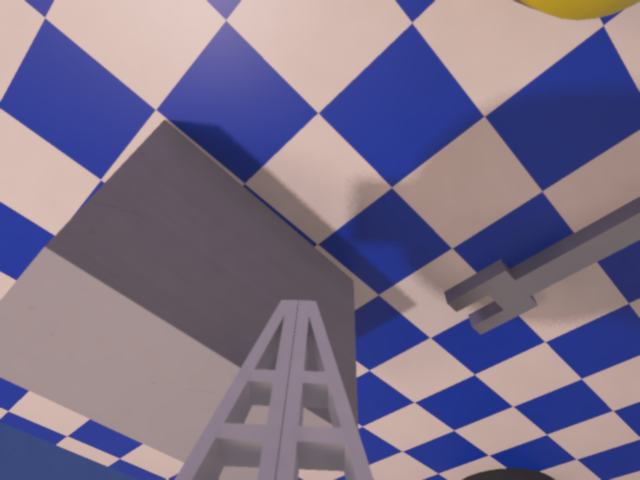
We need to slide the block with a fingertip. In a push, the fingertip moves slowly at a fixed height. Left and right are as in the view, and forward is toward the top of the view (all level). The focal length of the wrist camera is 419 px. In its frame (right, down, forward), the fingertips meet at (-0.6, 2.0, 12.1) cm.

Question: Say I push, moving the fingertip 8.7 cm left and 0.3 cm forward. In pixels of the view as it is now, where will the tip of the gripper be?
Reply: (2, 292)

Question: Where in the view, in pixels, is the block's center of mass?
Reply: (204, 308)

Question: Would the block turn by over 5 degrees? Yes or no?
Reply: Yes

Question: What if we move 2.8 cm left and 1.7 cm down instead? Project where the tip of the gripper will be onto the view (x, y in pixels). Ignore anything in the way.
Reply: (216, 267)

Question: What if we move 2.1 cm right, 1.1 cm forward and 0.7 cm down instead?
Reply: (371, 265)

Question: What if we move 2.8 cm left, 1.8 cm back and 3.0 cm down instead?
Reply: (234, 280)

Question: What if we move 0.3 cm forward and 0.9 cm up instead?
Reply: (296, 324)
